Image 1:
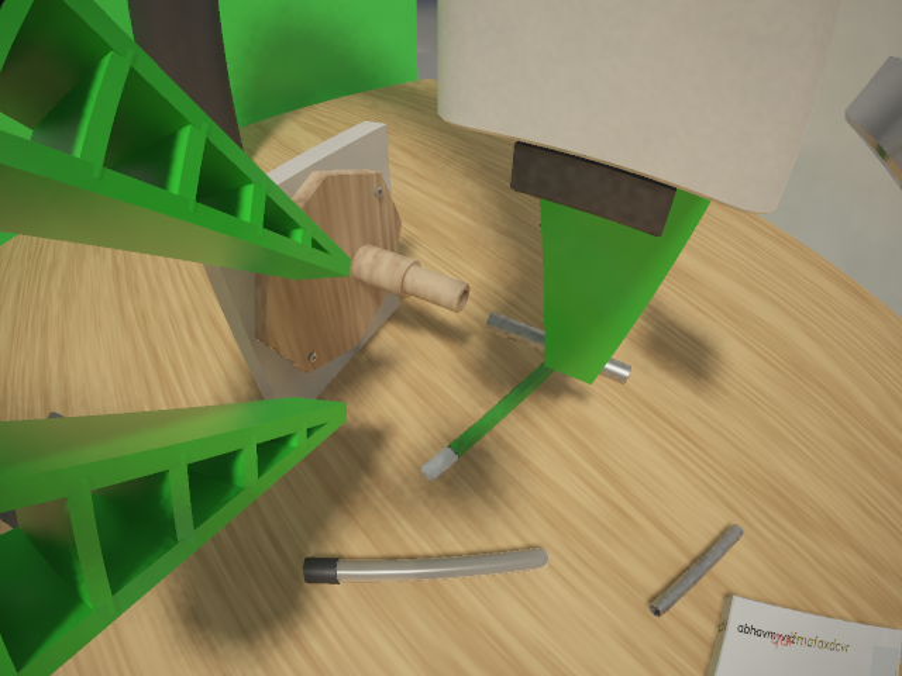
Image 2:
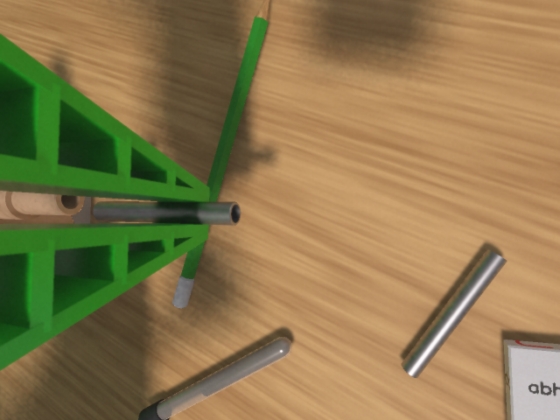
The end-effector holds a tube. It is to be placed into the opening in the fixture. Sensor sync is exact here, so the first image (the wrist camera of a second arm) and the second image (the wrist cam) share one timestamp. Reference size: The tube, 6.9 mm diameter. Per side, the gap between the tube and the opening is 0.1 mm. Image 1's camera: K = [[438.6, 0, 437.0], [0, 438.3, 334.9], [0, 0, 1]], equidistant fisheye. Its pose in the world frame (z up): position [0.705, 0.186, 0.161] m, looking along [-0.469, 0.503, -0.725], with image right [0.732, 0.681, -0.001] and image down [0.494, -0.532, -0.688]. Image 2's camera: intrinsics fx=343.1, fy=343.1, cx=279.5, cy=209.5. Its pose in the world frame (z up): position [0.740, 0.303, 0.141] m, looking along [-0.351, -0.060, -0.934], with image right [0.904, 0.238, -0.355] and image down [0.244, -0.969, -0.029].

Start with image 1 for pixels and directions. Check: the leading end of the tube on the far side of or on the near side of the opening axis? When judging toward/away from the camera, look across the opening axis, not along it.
Near side
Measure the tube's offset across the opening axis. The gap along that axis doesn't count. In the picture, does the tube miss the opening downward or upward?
It misses downward in the picture.
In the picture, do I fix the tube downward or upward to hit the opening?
Fix it upward in the picture.
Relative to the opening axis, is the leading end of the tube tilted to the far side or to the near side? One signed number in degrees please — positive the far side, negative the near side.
0.0
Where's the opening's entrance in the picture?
(463, 298)
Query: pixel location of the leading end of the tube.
(489, 320)
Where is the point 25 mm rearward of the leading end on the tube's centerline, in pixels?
(554, 346)
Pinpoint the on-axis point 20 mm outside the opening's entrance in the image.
(512, 317)
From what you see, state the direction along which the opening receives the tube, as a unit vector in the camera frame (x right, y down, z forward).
[-0.87, -0.36, 0.34]
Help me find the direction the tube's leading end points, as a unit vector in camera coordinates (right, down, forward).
[-0.87, -0.36, 0.34]
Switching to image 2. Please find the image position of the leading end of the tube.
(101, 211)
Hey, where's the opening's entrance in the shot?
(70, 199)
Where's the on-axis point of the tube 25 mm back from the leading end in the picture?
(159, 212)
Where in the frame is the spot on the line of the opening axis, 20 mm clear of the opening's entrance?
(113, 199)
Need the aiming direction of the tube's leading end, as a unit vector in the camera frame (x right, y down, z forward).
[-0.93, -0.01, 0.36]
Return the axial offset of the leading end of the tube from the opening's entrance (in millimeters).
12.9 mm
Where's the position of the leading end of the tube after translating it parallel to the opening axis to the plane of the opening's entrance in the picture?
(74, 210)
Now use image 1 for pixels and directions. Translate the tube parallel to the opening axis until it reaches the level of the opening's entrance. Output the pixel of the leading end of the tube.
(457, 308)
